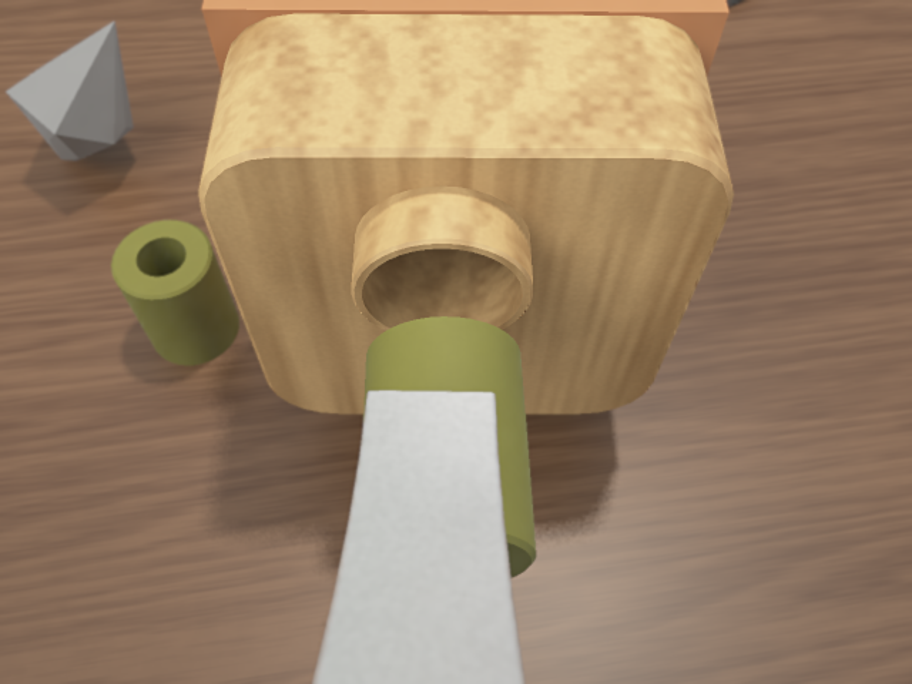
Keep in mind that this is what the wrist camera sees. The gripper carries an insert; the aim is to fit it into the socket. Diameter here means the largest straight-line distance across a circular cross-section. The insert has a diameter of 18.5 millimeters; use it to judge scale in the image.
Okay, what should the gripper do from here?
It's lined up and straight, so push it straight in.

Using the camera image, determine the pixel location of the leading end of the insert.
(443, 360)

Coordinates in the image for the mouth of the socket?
(442, 297)

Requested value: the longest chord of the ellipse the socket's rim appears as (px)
161

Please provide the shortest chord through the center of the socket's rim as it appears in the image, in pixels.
90

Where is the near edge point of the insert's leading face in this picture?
(443, 316)

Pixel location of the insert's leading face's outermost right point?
(520, 359)

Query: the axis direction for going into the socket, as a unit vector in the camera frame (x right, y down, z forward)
[-0.01, -0.86, 0.52]

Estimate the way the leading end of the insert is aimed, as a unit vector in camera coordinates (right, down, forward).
[-0.02, -0.84, 0.54]

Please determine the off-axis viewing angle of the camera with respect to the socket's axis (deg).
56

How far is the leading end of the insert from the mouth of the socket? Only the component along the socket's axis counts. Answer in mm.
9.1 mm

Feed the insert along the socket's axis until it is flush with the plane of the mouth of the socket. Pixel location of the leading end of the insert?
(443, 297)
